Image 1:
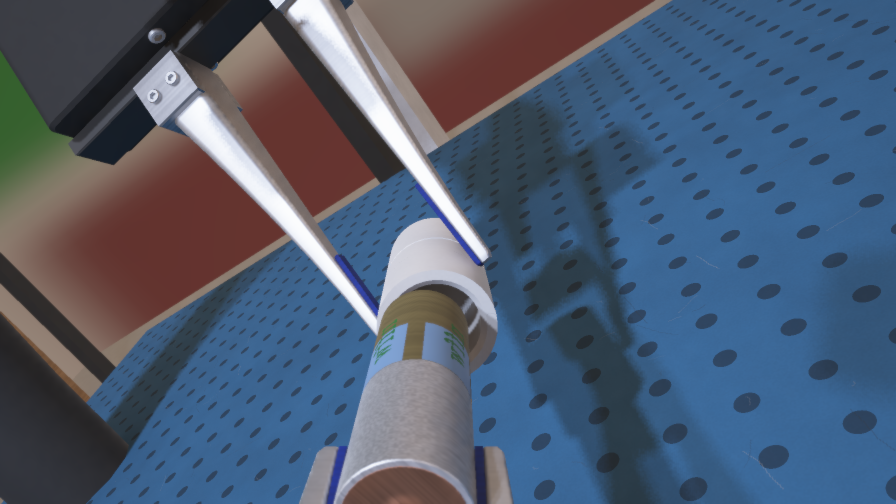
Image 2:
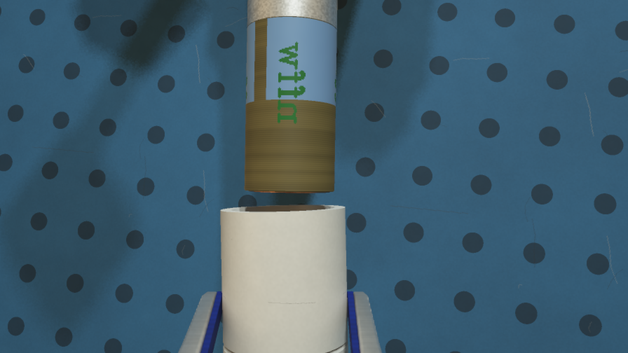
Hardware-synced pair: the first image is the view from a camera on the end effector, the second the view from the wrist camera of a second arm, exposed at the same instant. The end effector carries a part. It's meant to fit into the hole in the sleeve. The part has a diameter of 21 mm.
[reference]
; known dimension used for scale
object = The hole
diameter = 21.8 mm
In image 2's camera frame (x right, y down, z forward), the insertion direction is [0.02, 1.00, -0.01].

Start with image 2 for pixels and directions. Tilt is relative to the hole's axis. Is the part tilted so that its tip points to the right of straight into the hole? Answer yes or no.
no

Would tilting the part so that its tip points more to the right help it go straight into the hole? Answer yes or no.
yes

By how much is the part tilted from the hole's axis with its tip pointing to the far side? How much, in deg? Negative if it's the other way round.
0

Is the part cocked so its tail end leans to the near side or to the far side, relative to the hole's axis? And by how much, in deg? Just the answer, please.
0°

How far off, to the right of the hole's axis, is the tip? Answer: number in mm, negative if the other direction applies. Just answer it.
1.6

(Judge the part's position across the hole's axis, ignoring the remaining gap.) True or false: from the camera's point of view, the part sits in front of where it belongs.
True

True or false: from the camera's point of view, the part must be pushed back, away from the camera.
True
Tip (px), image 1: (424, 330)
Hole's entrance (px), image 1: (437, 328)
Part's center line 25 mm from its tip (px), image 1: (419, 379)
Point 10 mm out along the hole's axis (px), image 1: (437, 344)
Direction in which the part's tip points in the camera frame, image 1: [0.01, -0.29, 0.96]
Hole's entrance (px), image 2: (283, 208)
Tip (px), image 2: (289, 191)
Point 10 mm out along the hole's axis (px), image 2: (282, 166)
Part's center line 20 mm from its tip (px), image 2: (290, 106)
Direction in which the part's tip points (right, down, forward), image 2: [-0.02, 1.00, -0.01]
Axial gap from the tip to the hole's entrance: 4.0 mm
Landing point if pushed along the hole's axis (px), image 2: (289, 208)
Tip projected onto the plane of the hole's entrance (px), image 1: (424, 324)
